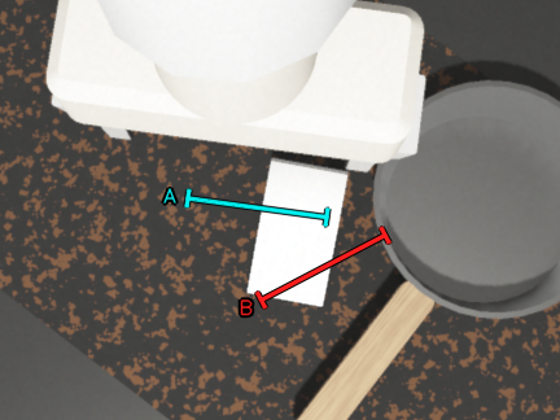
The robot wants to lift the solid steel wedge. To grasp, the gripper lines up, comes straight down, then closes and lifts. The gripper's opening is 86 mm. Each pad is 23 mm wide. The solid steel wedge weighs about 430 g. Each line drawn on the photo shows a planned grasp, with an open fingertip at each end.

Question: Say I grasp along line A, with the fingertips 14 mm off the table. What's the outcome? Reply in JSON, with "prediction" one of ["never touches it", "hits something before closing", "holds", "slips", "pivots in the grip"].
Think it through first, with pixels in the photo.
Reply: Open fingertips: (187, 198) and (326, 217)
Way in: a finger hits the solid steel wedge at (343, 198).
Answer: {"prediction": "hits something before closing"}
